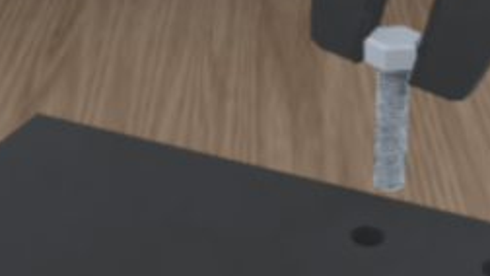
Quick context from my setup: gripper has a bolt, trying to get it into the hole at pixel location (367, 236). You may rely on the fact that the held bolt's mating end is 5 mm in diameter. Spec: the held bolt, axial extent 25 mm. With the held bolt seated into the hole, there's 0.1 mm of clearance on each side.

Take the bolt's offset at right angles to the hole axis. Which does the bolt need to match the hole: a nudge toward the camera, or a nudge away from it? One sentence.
It needs a nudge toward the camera.

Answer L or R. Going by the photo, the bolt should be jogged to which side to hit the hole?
L

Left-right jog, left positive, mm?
2.7 mm
